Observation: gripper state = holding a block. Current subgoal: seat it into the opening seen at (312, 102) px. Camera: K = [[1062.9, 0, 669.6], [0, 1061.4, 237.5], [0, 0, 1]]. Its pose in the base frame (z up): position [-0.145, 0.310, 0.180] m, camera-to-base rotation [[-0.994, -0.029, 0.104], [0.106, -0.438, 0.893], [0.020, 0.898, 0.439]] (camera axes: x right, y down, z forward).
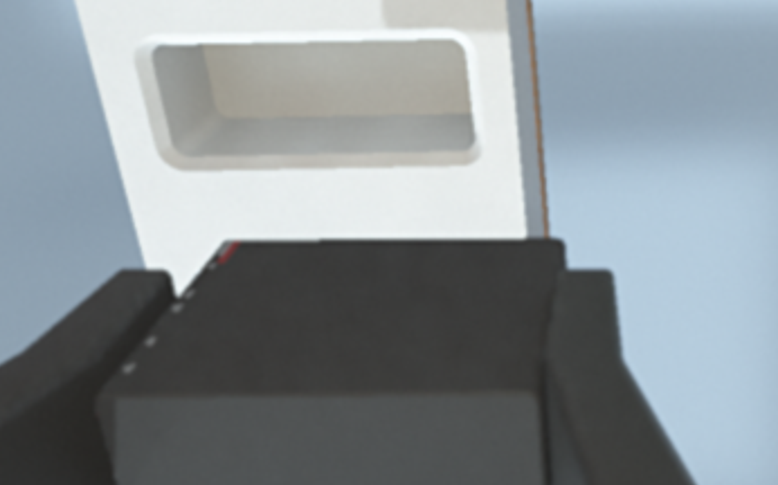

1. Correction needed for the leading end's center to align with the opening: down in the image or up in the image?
Up
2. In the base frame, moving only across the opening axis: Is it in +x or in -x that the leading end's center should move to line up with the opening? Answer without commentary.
+x
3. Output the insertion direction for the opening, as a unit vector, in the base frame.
[0.11, 0.99, 0.00]
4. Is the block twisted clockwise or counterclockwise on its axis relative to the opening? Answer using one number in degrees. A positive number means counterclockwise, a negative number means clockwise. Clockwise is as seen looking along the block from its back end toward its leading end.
-1
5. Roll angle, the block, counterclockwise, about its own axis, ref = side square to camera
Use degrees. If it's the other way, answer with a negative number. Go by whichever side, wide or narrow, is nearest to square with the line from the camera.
+26
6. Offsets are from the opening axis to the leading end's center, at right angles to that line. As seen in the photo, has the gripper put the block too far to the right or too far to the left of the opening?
It has put it too far to the right.
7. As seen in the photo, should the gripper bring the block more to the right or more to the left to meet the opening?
It should bring it more to the left.
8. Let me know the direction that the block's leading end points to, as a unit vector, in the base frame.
[0.12, 0.99, -0.01]
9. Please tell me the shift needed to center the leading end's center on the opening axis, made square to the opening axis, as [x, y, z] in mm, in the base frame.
[19.2, -2.1, -19.0]
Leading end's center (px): x=400, y=290
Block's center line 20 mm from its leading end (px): x=367, y=363
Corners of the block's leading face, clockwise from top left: x=219, y=237, x=566, y=236, x=571, y=339, x=241, y=342
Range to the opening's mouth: 19.0 cm
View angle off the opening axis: 26°
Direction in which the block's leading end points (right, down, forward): [-0.01, -0.44, 0.90]
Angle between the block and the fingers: 1°
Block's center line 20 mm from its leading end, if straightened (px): x=366, y=363
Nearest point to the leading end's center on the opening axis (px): x=246, y=175
